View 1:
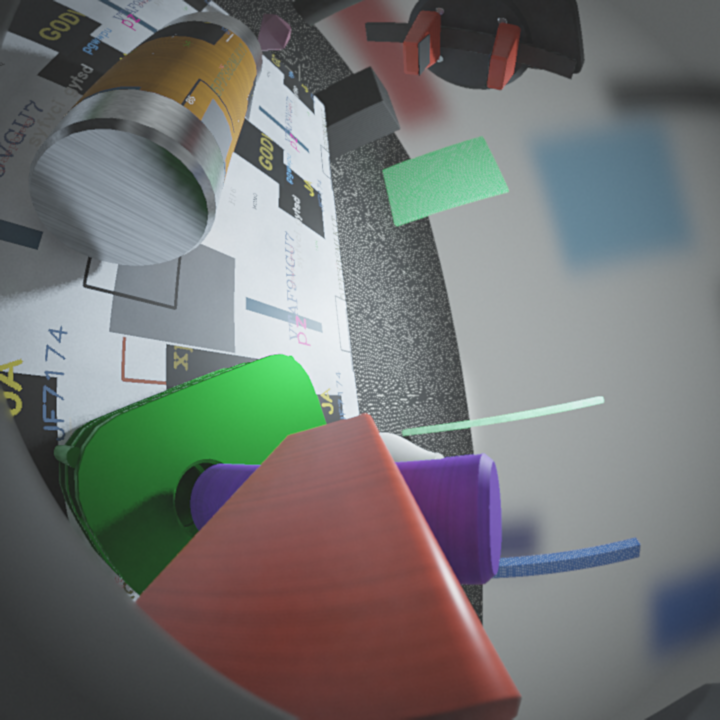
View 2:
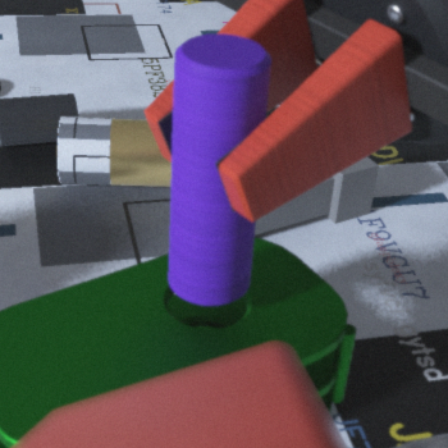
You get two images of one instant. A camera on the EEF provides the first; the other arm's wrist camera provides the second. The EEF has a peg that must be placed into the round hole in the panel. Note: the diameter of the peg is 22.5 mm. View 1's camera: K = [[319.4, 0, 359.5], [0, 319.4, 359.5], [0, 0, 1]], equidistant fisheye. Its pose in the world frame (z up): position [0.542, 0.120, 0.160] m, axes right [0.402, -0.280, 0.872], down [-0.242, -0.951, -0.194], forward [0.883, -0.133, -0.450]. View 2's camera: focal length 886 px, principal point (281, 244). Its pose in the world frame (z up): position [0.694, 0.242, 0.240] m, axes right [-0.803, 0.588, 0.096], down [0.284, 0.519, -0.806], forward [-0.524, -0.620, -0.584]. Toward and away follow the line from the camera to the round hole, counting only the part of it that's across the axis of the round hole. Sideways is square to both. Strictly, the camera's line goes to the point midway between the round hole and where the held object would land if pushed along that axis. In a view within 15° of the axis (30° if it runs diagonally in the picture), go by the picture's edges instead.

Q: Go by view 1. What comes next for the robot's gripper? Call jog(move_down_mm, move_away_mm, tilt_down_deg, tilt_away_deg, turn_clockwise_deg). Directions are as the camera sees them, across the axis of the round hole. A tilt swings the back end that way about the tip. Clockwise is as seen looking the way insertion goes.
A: jog(0.0, 0.0, 0, 0, 0)
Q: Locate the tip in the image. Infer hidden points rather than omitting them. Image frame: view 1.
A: (221, 503)
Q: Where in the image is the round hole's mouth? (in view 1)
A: (210, 501)
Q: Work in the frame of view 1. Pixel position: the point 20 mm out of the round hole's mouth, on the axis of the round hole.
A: (256, 509)
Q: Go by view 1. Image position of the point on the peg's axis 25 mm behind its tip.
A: (288, 514)
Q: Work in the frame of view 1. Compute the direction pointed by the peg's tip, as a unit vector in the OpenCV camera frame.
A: [-0.87, 0.19, 0.45]
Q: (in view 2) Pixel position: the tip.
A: (209, 283)
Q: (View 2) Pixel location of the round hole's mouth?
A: (208, 299)
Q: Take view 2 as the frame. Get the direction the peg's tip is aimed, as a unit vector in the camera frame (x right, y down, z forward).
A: [-0.10, 0.81, 0.58]
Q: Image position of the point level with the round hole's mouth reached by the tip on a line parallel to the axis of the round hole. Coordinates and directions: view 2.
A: (208, 299)
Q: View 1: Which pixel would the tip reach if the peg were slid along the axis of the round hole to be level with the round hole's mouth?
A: (210, 501)
